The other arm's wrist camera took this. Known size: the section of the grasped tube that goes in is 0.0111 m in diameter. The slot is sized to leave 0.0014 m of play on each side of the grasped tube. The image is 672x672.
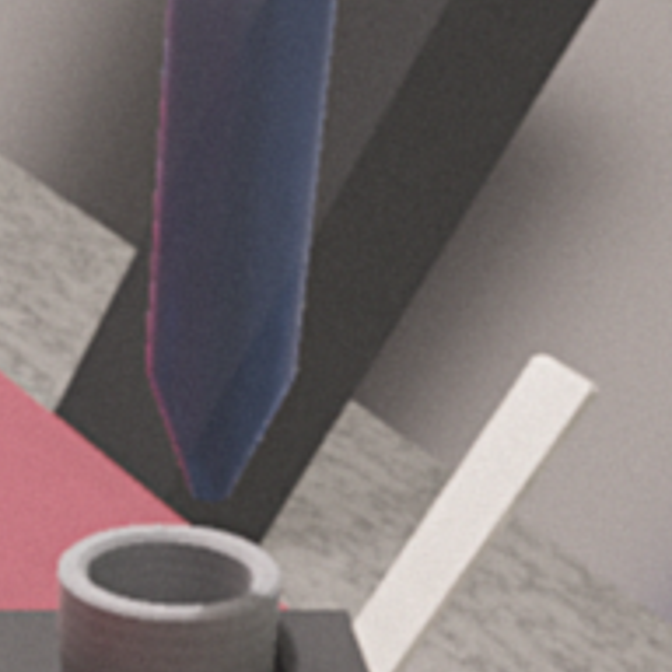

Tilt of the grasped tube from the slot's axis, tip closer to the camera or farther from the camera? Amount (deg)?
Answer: 0°
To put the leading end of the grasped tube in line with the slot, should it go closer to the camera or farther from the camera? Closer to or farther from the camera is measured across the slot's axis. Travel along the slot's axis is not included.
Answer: Farther
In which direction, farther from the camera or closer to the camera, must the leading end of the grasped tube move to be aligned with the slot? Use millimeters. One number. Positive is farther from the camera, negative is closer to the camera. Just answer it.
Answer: 1.3
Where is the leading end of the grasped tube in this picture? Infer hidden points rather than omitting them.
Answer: (209,495)
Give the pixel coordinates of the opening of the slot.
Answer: (170,566)
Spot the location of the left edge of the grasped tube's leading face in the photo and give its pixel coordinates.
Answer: (191,494)
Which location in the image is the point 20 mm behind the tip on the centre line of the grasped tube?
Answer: (231,232)
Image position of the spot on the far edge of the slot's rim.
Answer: (173,534)
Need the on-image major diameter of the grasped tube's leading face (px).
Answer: 35
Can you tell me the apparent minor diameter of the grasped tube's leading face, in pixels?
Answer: 13
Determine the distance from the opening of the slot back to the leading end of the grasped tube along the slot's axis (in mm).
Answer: 6.9
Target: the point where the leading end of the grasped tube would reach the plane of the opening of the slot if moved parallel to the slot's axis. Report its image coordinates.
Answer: (202,575)
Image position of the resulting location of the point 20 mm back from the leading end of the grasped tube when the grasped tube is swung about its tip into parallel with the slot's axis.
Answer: (231,232)
